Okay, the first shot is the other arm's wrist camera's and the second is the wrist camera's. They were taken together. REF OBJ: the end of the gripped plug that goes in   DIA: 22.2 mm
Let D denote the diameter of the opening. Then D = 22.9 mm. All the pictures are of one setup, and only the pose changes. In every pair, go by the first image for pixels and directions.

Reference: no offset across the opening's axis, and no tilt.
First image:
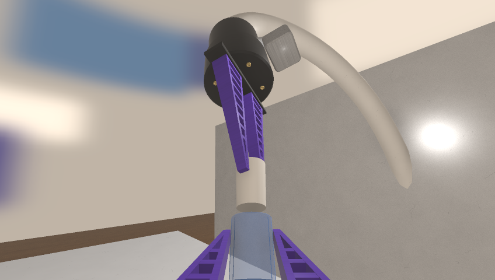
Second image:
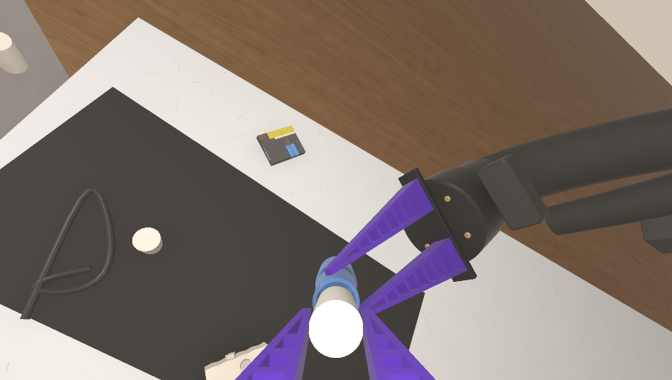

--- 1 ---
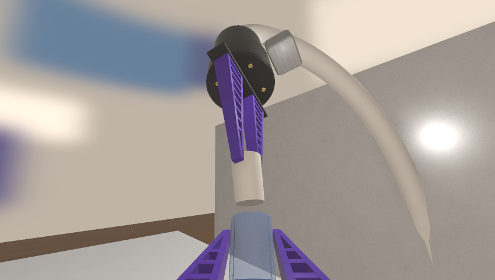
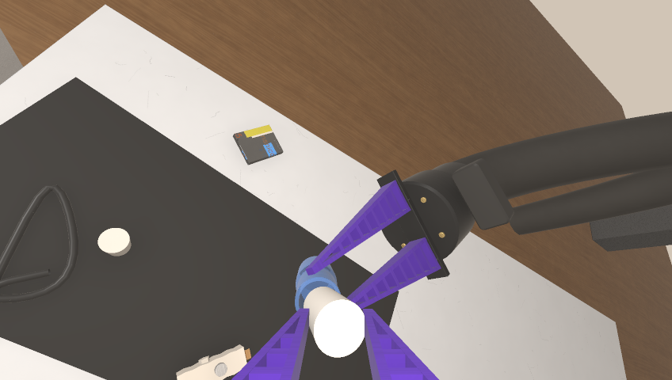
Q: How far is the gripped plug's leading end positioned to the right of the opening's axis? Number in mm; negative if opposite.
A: -1

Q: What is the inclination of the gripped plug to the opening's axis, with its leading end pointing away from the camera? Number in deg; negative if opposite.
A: +9.4

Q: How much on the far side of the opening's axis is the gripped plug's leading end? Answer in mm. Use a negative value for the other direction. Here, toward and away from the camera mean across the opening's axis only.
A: -2

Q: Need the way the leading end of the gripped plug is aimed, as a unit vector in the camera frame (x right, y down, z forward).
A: [0.09, 0.87, -0.48]

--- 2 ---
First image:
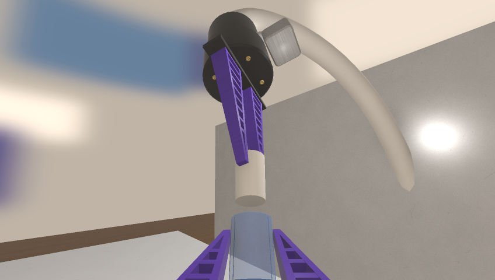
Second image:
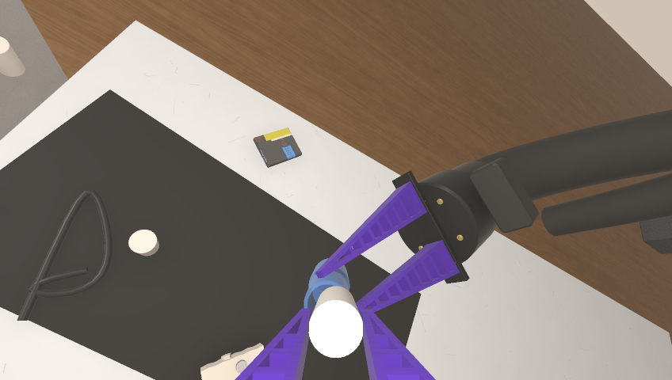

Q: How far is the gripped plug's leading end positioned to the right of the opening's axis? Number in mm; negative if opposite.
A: -1

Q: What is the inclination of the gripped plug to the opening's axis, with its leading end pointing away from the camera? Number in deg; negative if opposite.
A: 0.0

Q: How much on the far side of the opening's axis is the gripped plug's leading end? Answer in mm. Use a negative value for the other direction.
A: -6

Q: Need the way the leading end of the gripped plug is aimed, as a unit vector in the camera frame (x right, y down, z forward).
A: [0.00, 0.79, -0.62]

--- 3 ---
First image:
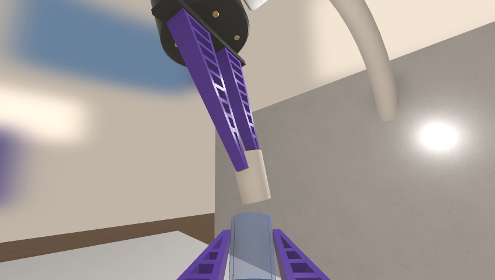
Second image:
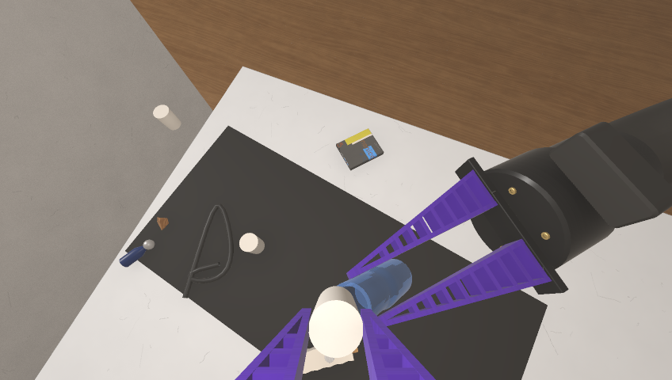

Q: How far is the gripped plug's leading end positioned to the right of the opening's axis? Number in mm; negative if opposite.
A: +4

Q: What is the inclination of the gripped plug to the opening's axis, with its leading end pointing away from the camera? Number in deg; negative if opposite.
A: +24.4

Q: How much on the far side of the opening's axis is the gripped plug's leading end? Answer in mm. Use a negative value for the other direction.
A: +1

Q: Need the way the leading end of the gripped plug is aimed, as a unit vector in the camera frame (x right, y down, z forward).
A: [0.21, 0.95, -0.24]
